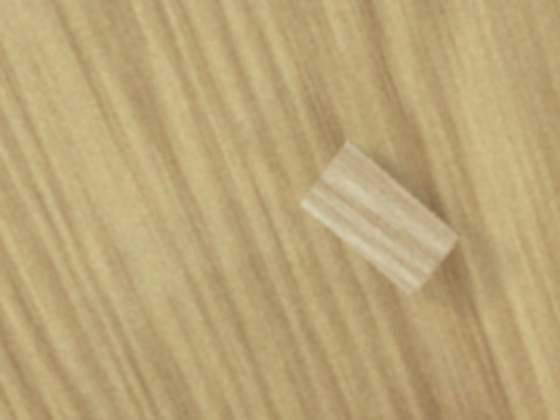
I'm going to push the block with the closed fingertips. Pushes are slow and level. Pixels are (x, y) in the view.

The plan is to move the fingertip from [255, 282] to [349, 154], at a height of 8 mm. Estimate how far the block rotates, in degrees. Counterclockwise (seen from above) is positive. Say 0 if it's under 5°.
-47

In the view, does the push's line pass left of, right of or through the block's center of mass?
Left of it
